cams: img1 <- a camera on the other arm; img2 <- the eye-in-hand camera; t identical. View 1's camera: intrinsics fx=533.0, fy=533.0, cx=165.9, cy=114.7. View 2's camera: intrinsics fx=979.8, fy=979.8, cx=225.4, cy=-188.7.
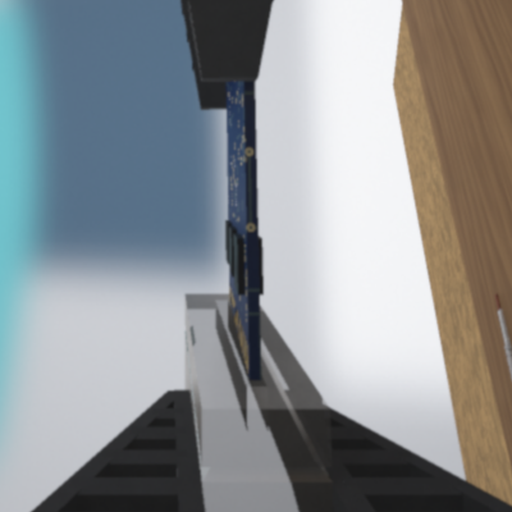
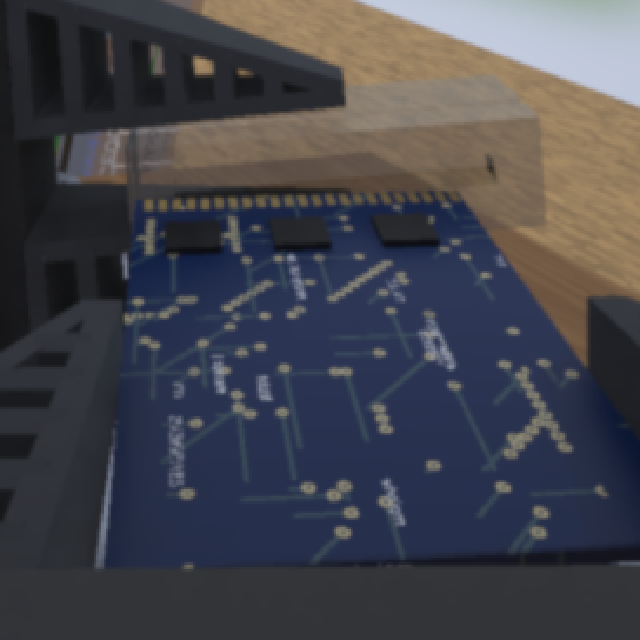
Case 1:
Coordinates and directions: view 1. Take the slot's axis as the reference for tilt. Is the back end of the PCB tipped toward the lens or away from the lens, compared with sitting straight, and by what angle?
Away from the lens, 2°
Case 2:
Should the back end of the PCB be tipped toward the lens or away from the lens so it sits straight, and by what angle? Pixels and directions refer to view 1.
Toward the lens, 2°
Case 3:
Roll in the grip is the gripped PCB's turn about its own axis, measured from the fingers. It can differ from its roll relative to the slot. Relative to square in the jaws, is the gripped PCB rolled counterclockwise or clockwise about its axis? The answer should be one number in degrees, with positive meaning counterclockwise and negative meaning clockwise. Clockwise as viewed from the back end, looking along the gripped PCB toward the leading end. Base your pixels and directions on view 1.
0
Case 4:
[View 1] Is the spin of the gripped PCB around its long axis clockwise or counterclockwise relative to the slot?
Clockwise
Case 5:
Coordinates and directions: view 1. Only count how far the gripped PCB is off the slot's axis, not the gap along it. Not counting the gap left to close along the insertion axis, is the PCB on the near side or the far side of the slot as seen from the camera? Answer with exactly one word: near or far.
near
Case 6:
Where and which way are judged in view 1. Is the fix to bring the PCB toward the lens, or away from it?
Away from the lens, 6.1 mm.
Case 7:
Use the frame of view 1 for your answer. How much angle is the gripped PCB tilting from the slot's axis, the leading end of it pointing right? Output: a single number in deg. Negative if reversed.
0
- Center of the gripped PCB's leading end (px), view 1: (241, 331)
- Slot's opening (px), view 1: (234, 333)
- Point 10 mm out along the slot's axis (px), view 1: (234, 277)
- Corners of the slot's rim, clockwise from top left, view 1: (215, 300), (227, 300), (267, 386), (246, 386)
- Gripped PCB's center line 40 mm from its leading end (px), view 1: (237, 103)
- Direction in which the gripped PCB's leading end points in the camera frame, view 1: [0.00, 0.99, -0.12]
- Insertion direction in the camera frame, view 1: [0.00, 1.00, -0.10]
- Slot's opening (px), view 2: (337, 188)
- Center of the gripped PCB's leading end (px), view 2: (297, 200)
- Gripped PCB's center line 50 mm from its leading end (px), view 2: (365, 415)
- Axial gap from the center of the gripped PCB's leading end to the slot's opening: 2.2 mm
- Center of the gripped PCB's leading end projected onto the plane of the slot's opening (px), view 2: (295, 193)
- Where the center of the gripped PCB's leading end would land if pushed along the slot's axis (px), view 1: (241, 344)
